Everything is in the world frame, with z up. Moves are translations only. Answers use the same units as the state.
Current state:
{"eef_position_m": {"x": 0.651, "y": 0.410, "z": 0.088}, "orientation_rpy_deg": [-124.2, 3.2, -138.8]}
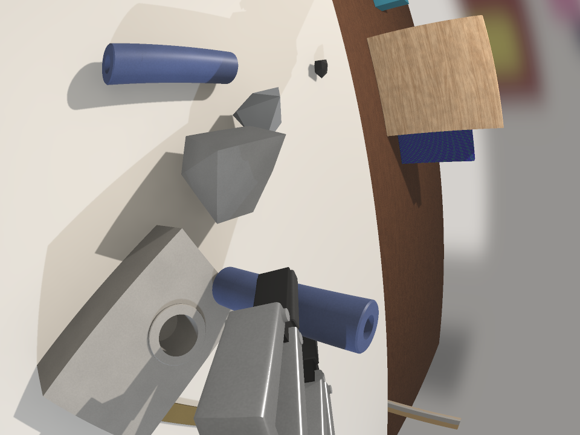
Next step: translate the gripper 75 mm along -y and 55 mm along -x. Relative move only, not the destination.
{"x": -0.055, "y": -0.075, "z": 0.000}
